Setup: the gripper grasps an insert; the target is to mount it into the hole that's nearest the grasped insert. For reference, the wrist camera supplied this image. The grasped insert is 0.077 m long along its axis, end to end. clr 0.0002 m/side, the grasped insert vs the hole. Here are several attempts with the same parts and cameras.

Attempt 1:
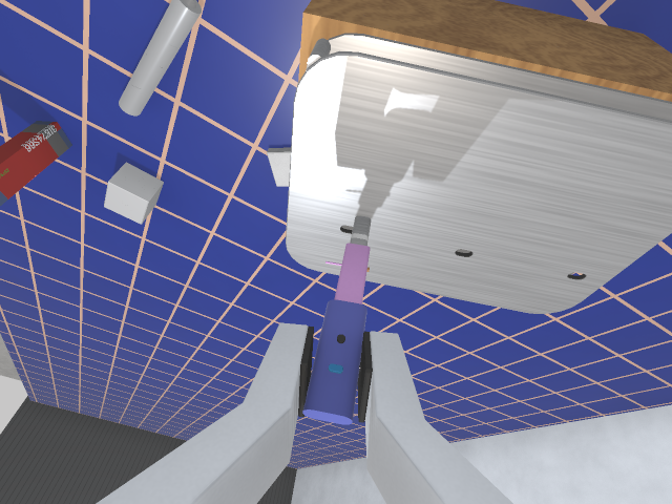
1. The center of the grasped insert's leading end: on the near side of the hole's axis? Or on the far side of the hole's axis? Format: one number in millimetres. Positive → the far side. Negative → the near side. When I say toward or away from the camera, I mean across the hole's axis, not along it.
-7.9
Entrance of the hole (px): x=348, y=229
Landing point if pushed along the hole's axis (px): x=363, y=217

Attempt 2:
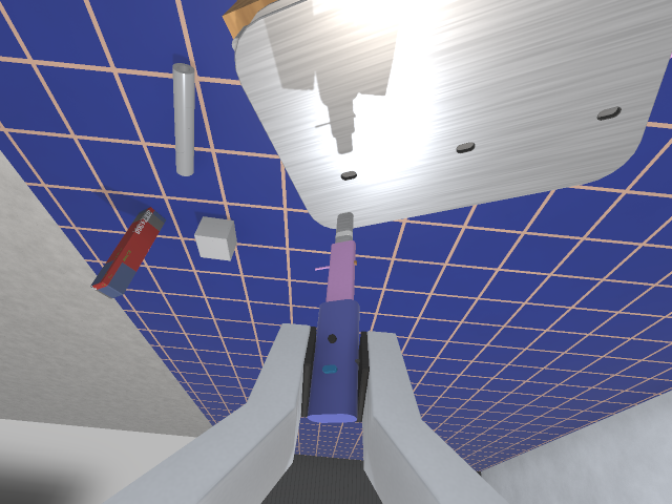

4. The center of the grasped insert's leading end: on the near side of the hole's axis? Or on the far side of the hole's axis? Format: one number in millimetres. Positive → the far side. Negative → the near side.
+0.1
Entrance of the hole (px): x=348, y=175
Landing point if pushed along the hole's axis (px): x=348, y=175

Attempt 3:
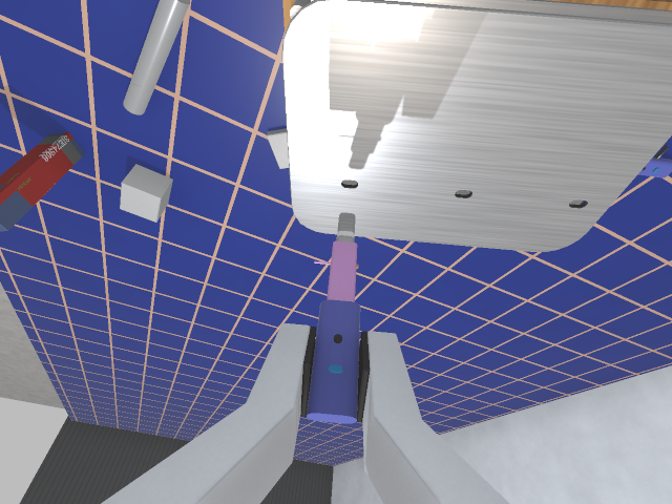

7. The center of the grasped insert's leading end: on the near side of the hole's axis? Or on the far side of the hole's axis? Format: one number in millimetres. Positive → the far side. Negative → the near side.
0.0
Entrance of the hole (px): x=349, y=184
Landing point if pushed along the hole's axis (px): x=349, y=184
